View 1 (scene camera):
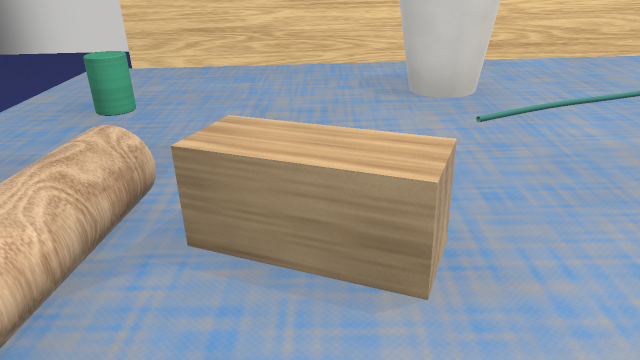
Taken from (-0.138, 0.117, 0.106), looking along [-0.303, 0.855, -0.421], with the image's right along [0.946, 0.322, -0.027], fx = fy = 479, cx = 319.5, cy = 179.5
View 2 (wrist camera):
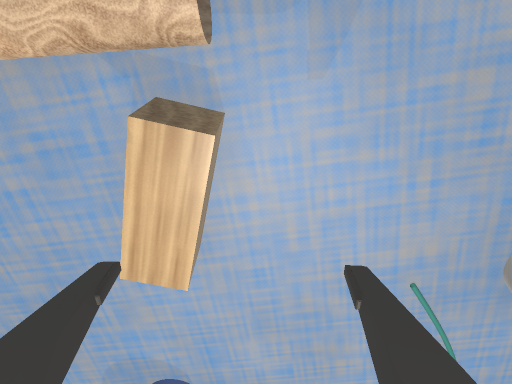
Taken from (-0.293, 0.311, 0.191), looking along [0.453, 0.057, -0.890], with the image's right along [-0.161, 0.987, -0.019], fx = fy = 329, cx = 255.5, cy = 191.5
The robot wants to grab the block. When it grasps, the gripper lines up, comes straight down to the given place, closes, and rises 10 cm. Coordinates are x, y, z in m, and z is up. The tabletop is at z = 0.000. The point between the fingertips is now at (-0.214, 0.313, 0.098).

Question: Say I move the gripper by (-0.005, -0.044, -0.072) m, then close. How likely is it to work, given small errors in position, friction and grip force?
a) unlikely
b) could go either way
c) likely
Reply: c
